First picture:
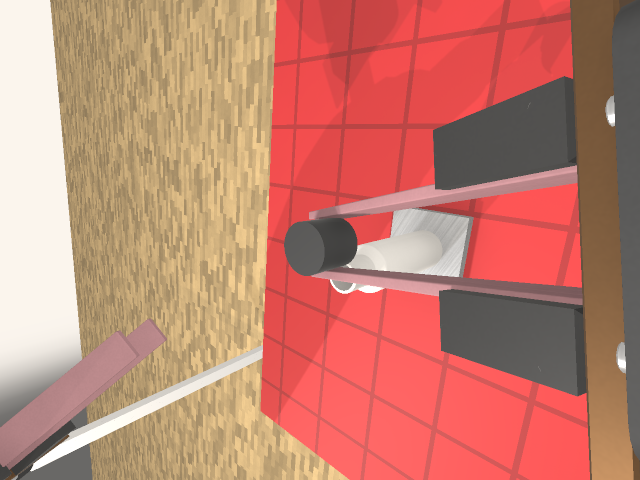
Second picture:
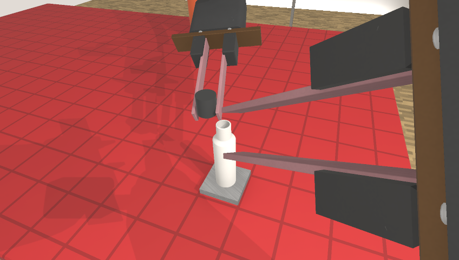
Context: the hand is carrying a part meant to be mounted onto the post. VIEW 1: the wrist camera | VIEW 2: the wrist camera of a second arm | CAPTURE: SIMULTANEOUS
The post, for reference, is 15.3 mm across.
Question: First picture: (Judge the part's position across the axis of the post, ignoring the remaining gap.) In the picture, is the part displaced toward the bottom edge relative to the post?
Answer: No

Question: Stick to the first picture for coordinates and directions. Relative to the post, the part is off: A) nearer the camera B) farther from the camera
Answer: A

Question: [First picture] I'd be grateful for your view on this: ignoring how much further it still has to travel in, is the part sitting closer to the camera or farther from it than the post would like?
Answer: closer
